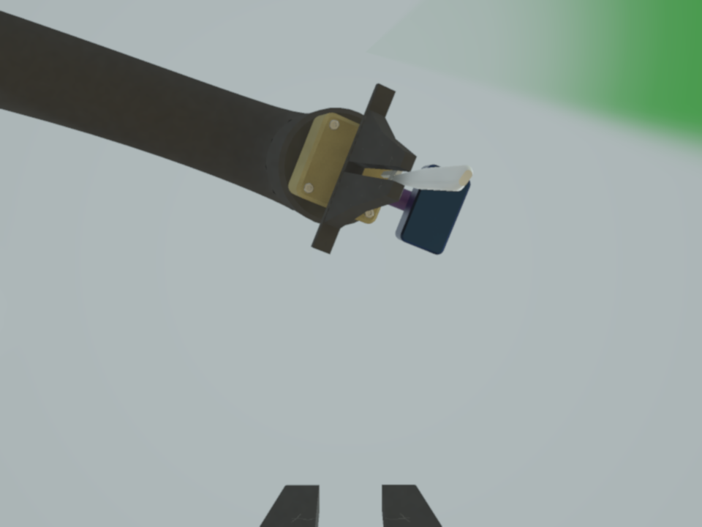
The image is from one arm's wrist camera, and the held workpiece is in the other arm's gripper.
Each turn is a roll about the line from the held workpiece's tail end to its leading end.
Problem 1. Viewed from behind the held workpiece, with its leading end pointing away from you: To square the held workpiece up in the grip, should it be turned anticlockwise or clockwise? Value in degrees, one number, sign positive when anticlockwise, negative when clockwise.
-14.5
